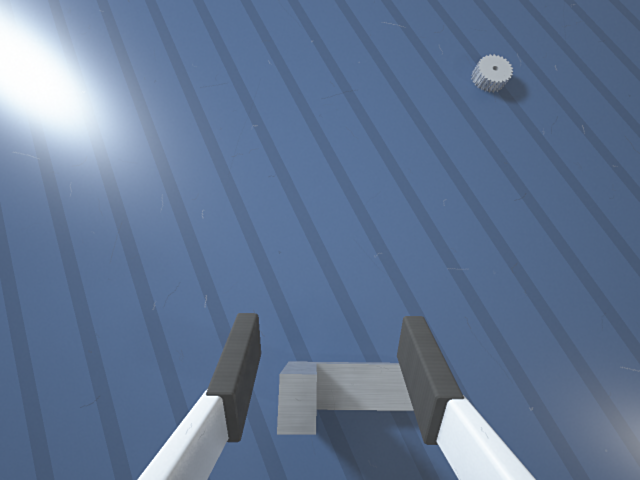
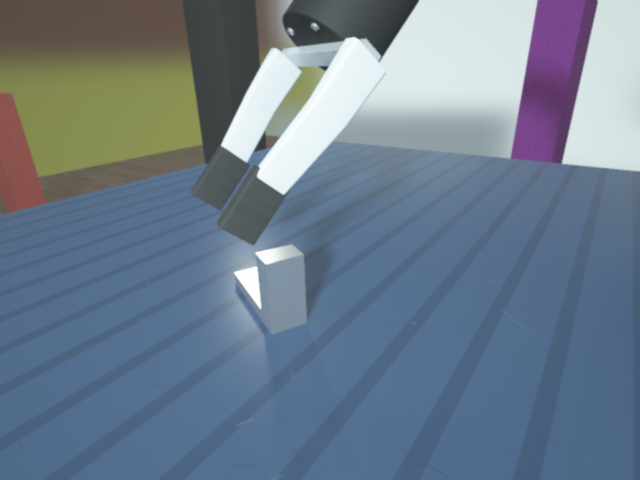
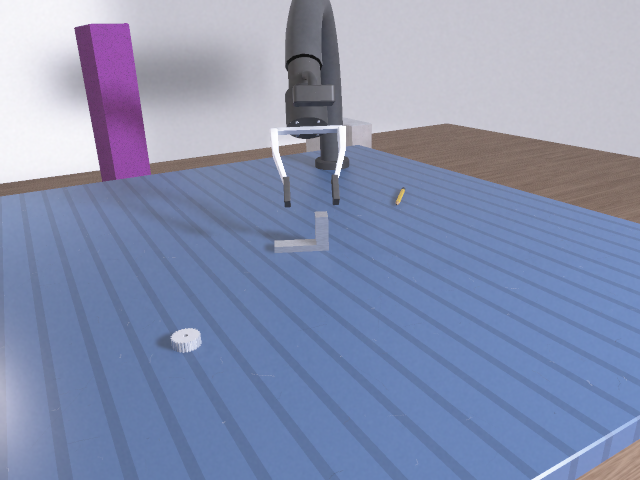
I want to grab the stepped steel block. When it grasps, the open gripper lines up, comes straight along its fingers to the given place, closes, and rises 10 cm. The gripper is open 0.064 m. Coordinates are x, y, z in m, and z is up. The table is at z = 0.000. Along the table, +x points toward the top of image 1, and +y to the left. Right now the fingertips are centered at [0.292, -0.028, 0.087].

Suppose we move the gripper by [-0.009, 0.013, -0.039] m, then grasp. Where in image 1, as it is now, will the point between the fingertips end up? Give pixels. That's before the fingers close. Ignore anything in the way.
[305, 349]

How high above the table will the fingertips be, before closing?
0.048 m

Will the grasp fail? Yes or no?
No

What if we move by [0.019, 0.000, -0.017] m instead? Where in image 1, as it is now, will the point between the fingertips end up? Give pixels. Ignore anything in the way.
[328, 297]

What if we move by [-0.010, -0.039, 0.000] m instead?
[415, 358]

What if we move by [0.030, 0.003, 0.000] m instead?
[323, 271]
